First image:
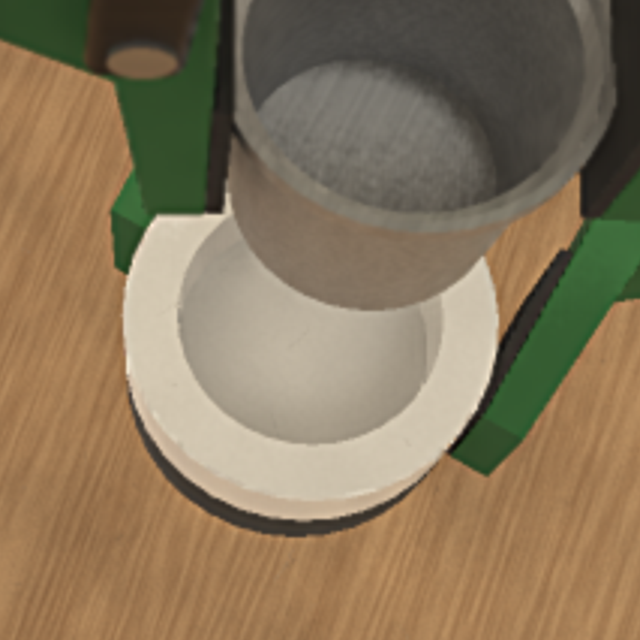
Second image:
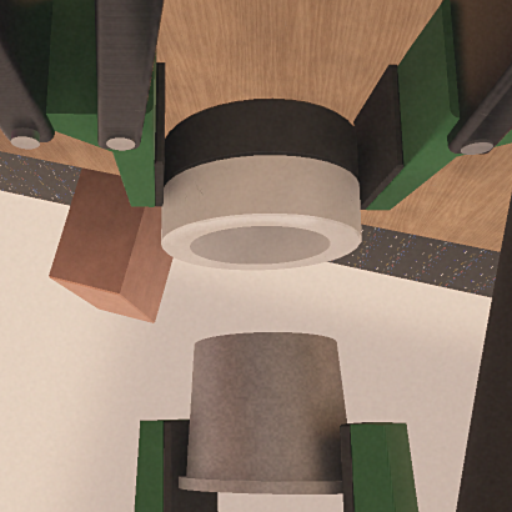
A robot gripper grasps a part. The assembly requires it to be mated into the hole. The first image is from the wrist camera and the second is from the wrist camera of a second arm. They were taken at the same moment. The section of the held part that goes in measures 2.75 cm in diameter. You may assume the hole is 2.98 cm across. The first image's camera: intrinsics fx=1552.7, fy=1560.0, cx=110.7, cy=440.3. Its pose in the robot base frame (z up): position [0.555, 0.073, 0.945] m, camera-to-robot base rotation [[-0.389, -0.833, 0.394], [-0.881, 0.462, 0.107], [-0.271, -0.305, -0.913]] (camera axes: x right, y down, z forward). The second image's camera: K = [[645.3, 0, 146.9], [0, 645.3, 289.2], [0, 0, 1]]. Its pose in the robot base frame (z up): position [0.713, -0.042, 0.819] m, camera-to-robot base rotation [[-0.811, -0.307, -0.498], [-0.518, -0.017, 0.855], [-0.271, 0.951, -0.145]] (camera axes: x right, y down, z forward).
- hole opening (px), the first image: (310, 315)
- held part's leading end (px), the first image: (365, 179)
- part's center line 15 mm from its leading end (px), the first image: (392, 109)
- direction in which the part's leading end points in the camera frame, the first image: [0.00, 0.26, 0.97]
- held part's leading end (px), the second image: (264, 344)
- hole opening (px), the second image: (258, 247)
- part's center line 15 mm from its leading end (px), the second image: (266, 422)
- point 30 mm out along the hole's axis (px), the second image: (260, 387)
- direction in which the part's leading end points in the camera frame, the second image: [0.01, -0.97, 0.25]
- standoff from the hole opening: 22 mm
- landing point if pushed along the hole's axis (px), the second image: (262, 236)
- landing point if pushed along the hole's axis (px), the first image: (340, 257)
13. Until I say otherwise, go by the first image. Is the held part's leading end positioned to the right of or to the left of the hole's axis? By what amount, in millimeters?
right, 1 mm
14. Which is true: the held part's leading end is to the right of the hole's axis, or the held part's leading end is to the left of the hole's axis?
right
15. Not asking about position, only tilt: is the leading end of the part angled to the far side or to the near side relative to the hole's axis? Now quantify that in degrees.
near side, 2°
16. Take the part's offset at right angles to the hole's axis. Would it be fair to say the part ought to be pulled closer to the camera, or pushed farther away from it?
pulled
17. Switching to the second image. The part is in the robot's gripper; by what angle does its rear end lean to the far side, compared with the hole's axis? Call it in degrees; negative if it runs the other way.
-2
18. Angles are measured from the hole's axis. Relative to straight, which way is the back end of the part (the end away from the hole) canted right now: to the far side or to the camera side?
Camera side
